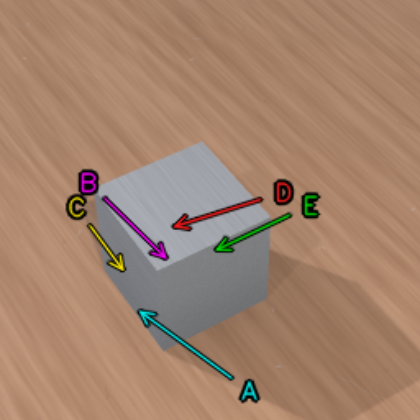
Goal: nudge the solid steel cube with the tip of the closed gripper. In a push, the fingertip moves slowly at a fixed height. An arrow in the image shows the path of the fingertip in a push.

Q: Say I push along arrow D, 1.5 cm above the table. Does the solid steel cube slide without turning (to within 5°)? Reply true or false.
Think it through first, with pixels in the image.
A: The push goes from [260, 199] to [175, 226].
In the image, it goes mostly left.
The center of mass is at [182, 245]. Projected to the push's height, it's at [183, 263].
The push's line passes above the center of mass.
Pushing left, above the center of mass, turns it counterclockwise.
Answer: false
